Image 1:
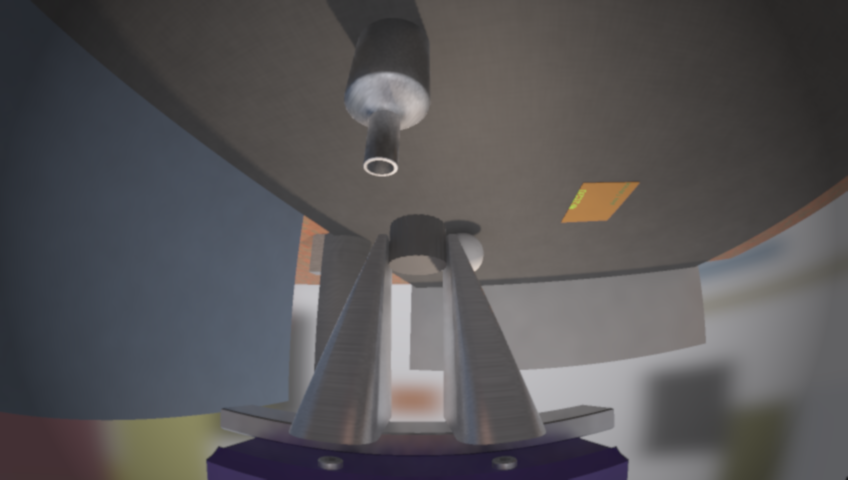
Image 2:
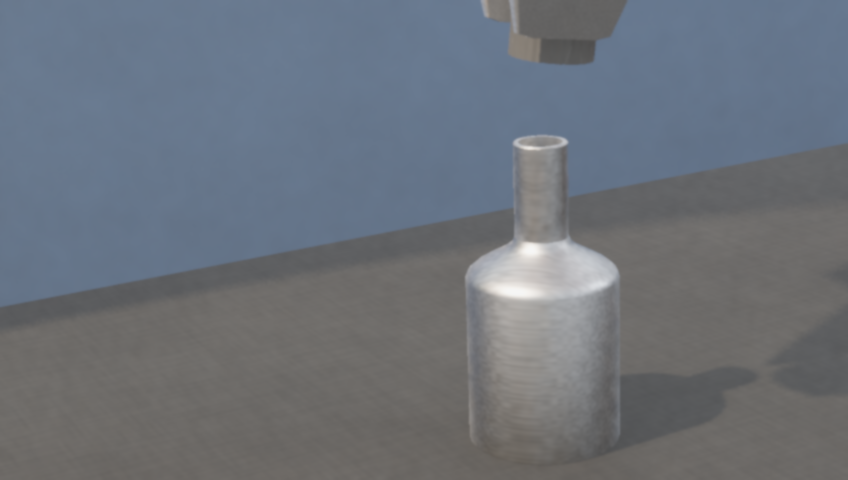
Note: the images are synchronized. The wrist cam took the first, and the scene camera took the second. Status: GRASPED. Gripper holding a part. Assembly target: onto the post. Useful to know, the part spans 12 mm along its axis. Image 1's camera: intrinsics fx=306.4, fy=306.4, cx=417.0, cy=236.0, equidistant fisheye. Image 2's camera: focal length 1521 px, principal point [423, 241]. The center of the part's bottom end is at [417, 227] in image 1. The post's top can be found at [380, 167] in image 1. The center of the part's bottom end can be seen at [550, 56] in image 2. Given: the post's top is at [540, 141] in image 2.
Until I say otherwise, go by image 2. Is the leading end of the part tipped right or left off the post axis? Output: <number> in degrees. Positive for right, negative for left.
-6
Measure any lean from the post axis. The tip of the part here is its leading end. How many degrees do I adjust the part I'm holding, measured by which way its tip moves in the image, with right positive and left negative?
6°
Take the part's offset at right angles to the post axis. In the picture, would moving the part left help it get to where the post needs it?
Yes
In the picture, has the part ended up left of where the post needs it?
No
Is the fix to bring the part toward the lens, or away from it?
Away from the lens, 11.9 mm.
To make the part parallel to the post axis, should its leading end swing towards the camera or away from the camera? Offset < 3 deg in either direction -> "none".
none
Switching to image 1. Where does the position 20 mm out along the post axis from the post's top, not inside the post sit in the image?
[375, 227]
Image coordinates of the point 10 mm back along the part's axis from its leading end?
[417, 259]
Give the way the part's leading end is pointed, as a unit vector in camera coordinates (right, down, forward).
[0.00, -0.91, 0.42]
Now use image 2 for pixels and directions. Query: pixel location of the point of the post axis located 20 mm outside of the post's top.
[538, 41]
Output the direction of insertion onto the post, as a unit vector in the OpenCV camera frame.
[0.04, 0.96, 0.29]
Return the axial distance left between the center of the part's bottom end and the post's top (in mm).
19.0
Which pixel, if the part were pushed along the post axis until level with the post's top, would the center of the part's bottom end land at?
[552, 156]
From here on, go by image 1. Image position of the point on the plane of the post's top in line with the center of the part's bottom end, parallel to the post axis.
[419, 170]
